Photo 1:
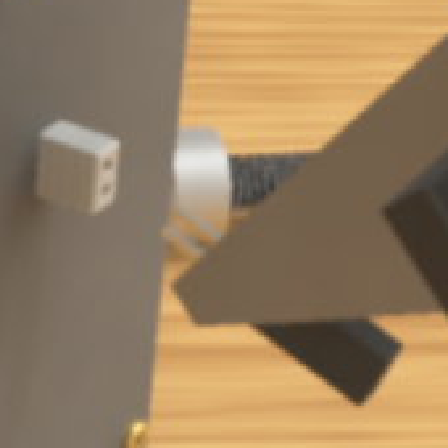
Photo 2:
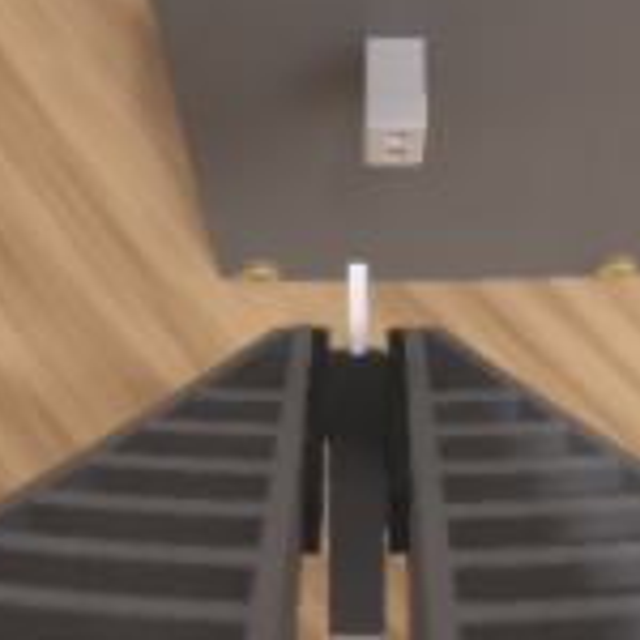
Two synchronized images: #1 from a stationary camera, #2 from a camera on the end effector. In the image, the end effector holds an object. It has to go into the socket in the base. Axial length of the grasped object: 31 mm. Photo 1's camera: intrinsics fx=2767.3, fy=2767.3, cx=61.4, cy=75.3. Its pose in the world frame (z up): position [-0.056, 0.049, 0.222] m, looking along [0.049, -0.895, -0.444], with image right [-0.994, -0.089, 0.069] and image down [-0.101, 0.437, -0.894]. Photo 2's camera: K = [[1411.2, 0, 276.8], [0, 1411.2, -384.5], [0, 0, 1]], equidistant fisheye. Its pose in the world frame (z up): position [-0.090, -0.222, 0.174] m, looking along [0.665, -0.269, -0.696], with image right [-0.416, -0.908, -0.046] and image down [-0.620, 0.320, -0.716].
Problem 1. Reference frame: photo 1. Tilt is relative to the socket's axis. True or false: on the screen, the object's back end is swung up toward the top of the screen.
False
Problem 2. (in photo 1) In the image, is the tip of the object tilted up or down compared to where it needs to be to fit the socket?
up
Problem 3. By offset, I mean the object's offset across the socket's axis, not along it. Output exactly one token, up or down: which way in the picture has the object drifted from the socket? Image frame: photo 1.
down
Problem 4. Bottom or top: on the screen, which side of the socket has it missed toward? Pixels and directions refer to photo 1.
bottom
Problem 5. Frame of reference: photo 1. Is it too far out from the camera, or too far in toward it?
Too far in toward the camera, 2.3 mm.
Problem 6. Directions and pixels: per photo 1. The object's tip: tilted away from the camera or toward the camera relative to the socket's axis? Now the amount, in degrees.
toward, 12°
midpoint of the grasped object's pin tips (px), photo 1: (169, 219)
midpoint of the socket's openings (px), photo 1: (106, 178)
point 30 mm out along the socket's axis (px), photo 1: (326, 256)
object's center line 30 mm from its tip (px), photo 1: (373, 370)
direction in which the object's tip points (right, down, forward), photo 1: [-0.78, -0.57, 0.26]
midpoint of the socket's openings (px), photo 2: (394, 146)
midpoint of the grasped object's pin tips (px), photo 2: (357, 263)
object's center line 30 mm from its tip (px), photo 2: (356, 610)
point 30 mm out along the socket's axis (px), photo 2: (394, 489)
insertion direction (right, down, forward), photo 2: [0.04, -0.70, 0.72]
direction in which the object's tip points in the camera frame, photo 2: [0.00, -0.90, 0.43]
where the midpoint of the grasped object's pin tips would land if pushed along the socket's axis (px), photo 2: (358, 148)
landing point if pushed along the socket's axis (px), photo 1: (93, 192)
